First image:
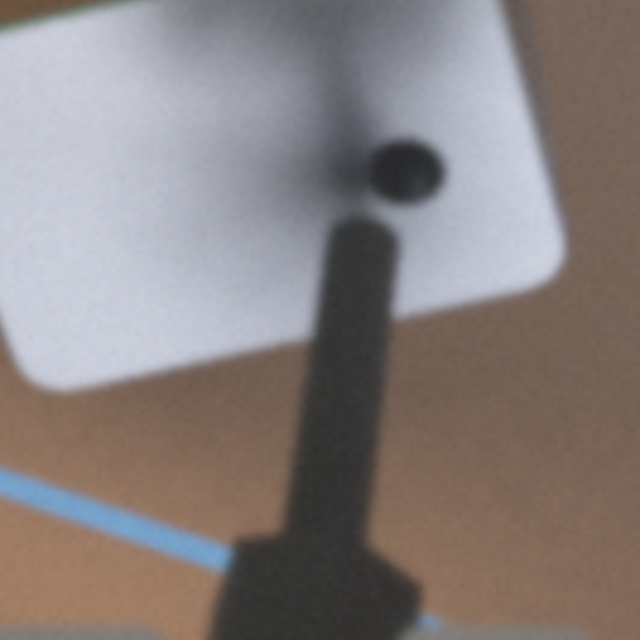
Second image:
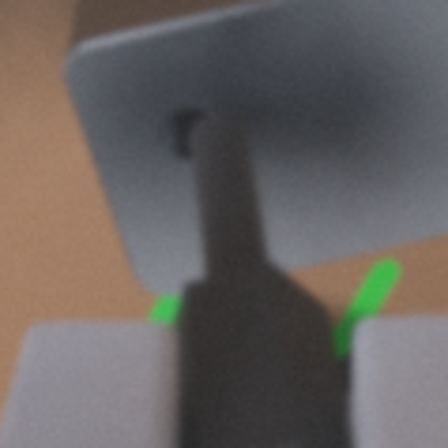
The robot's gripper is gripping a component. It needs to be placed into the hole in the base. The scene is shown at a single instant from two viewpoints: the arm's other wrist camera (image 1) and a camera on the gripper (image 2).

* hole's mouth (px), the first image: (405,172)
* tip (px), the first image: (363,244)
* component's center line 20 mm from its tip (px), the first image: (333,466)
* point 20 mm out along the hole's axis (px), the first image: (412,354)
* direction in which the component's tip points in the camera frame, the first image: [0.09, -0.52, 0.85]
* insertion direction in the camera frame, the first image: [0.00, -0.42, 0.91]
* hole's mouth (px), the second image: (189,134)
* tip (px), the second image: (219,137)
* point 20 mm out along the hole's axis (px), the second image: (178,277)
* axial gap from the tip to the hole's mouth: 4 mm
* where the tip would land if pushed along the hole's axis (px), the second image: (221,109)
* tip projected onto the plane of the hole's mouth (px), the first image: (362,207)
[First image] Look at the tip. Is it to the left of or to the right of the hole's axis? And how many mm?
3 mm left
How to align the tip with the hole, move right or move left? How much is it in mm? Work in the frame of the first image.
3 mm right
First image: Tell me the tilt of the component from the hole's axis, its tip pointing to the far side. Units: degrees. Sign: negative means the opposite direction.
-6.7
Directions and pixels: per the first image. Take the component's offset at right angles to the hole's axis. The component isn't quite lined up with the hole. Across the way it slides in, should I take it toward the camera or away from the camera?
toward
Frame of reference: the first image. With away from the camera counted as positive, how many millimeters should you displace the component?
-3 mm
